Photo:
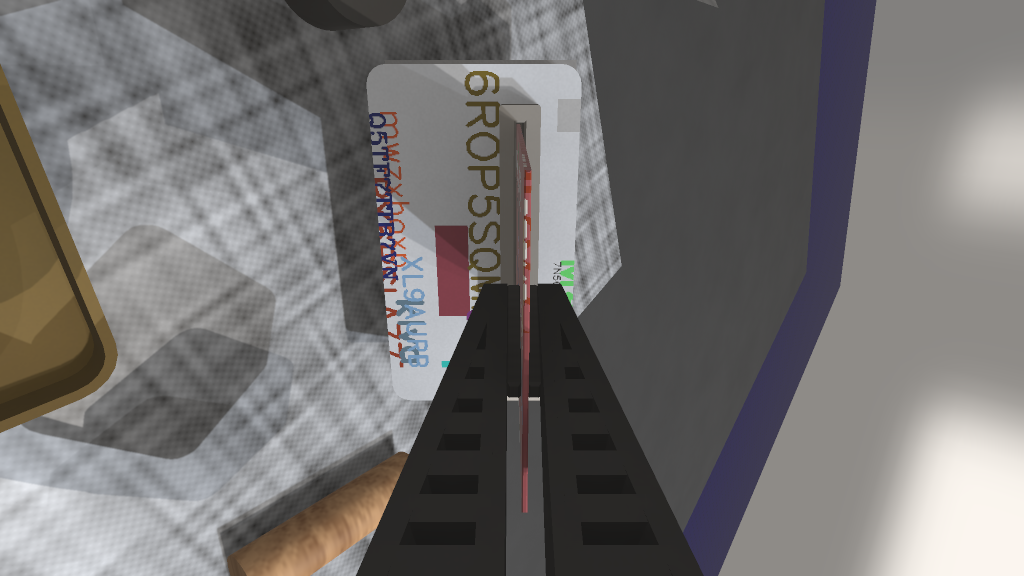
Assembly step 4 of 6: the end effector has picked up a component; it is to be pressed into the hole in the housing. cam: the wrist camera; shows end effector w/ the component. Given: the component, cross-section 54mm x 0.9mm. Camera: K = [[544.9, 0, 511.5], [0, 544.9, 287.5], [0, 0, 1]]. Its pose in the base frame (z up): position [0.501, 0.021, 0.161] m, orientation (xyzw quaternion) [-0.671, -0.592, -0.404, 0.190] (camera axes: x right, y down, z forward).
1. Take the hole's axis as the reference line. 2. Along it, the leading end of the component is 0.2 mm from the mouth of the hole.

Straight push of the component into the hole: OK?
Yes. It's lined up and straight, so slide it straight in.

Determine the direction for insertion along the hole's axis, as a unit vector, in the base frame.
[-0.03, 0.77, -0.64]

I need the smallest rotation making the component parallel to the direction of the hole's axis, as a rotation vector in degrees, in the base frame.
[0, 0, 0]

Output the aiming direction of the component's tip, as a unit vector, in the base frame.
[-0.03, 0.76, -0.64]
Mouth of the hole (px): x=519, y=222
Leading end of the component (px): x=517, y=220
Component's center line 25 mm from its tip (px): x=519, y=244
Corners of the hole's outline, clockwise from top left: x=515, y=123, x=524, y=123, x=522, y=309, x=515, y=309
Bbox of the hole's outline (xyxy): [515, 123, 524, 309]
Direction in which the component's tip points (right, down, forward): [0.00, -0.35, 0.94]
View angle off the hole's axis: 14°
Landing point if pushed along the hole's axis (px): x=517, y=220
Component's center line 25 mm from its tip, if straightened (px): x=518, y=244
